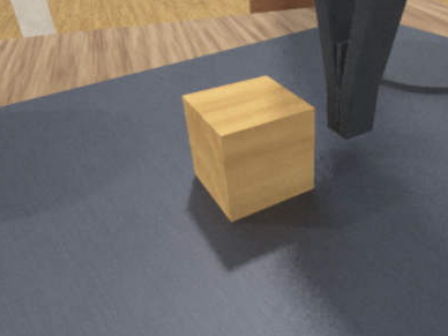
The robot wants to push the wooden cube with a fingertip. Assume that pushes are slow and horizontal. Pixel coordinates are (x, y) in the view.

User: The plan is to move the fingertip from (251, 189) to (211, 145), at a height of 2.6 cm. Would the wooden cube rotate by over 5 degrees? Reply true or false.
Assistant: true
